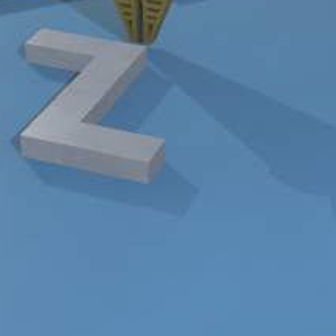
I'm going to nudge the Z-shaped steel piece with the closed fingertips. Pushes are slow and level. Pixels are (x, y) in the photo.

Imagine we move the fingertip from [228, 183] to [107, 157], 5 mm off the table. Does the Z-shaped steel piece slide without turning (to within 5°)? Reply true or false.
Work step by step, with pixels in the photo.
In the photo, it goes mostly left.
The center of mass is at [89, 97].
The push's line passes below the center of mass.
Pushing left, below the center of mass, turns it clockwise.
Answer: false
